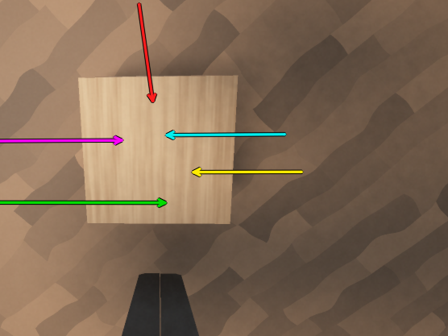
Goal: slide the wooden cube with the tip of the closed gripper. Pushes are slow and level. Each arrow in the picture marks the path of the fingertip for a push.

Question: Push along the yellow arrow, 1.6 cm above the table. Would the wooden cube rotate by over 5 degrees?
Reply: Yes.
